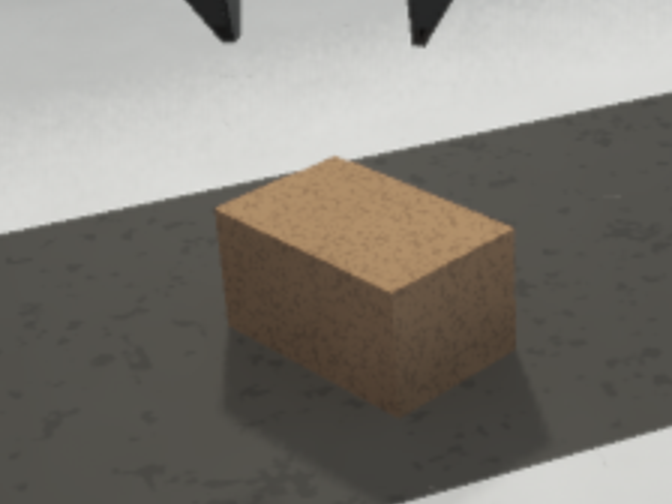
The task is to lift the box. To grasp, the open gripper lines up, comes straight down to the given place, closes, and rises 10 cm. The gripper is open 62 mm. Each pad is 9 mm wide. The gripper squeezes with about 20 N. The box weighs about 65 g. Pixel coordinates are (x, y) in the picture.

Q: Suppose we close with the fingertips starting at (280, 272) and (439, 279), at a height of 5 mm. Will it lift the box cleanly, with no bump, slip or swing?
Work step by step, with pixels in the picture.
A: Way in: a finger hits the box at (428, 193).
Answer: No.
